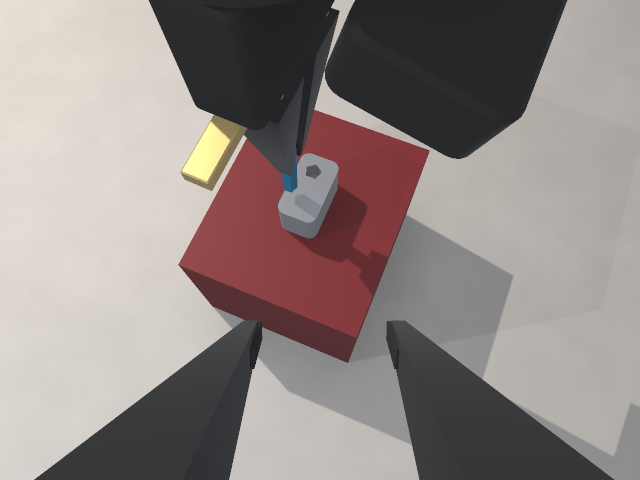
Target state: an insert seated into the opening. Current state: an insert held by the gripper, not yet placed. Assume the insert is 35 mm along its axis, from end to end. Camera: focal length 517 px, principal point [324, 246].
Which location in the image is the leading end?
[289, 186]
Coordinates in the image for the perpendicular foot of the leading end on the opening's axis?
[313, 164]
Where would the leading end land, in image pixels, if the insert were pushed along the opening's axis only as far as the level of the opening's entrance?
[290, 192]
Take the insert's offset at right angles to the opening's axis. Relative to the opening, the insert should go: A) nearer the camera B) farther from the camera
B
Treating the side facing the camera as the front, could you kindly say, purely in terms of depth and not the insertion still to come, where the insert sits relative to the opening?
In front of it
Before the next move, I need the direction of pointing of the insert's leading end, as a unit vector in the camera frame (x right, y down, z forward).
[-0.03, 0.40, 0.91]
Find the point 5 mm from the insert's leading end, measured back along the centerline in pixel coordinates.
[289, 181]
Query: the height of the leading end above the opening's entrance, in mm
7.4 mm
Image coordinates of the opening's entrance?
[313, 171]
